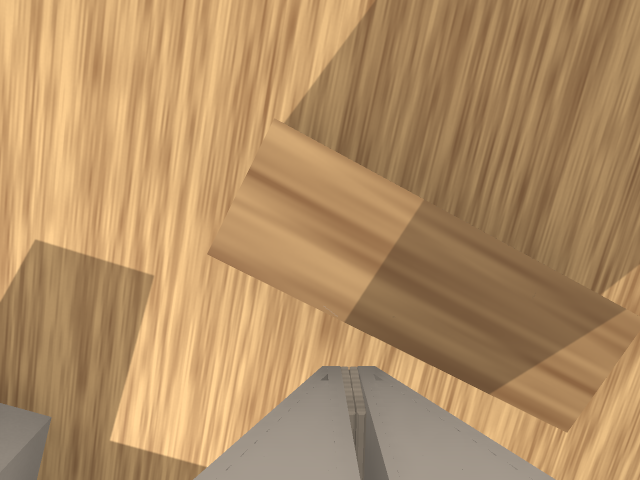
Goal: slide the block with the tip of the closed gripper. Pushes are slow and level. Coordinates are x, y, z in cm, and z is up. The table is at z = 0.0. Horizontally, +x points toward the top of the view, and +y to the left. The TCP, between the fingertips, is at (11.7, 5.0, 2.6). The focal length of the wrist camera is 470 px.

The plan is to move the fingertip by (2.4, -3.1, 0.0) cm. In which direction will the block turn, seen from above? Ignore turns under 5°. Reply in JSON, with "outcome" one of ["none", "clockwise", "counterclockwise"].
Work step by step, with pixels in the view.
The push goes from (348, 397) to (471, 309).
In the view, it goes mostly right.
The center of mass is at (415, 267). Projected to the push's height, it's at (423, 276).
The push's line passes below the center of mass.
Pushing right, below the center of mass, turns it counterclockwise.
Answer: {"outcome": "counterclockwise"}
